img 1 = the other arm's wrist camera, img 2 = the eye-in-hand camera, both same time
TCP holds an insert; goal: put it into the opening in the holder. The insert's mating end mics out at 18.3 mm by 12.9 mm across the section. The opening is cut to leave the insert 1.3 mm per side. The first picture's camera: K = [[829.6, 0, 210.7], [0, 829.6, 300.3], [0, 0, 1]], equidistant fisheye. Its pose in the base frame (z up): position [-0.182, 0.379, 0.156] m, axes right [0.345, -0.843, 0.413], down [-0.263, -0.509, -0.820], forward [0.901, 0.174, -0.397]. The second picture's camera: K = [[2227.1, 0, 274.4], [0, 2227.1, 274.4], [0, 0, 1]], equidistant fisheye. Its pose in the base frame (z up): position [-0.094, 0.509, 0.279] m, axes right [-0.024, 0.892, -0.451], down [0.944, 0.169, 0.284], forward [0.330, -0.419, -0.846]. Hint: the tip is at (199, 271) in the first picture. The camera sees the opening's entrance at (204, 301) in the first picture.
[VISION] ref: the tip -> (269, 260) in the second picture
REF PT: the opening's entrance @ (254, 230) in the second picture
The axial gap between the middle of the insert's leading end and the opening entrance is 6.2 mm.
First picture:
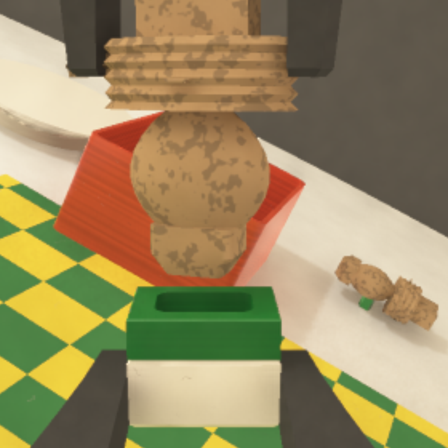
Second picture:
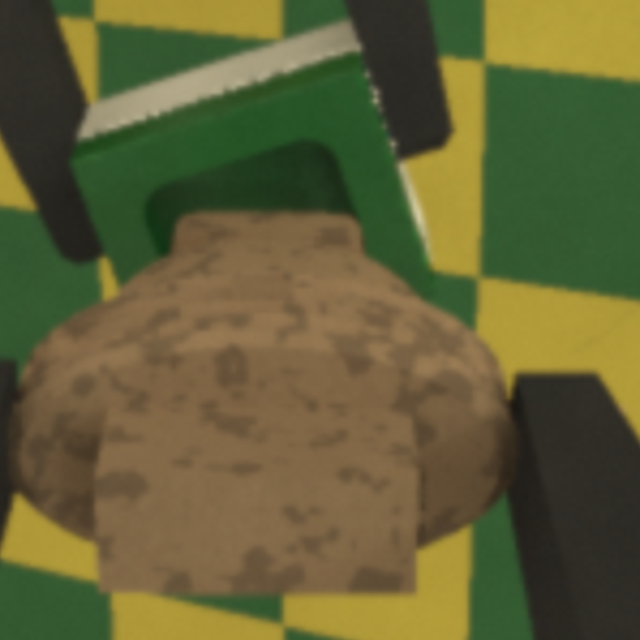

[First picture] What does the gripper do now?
Twist the insert 18.7° counterclockwise, as seen from its tail end. Move the insert 1 mm right and 2 mm to the near side. Then slide it straight in.

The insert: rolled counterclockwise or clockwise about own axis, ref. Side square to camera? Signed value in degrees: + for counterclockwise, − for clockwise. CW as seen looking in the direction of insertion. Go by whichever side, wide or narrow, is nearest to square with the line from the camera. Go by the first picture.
-19.6

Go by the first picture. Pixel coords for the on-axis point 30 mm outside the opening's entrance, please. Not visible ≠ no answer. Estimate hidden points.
(203, 161)

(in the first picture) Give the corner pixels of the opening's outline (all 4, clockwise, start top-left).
(157, 291), (251, 291), (254, 312), (153, 312)

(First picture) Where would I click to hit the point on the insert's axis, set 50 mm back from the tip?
(198, 35)

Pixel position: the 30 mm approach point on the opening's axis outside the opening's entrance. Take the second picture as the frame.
(248, 333)

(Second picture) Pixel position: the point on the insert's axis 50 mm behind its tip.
(259, 464)

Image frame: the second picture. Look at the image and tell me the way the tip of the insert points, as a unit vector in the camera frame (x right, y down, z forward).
[0.01, -0.33, 0.94]

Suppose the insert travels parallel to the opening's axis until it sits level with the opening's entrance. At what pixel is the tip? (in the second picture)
(270, 241)

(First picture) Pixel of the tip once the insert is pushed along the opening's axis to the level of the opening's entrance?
(199, 299)

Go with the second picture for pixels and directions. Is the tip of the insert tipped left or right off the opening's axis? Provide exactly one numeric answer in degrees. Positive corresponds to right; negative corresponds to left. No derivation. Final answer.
0.0

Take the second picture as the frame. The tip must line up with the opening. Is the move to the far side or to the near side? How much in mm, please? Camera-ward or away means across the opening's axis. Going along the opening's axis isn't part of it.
near side, 1 mm

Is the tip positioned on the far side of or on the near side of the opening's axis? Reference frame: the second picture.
far side
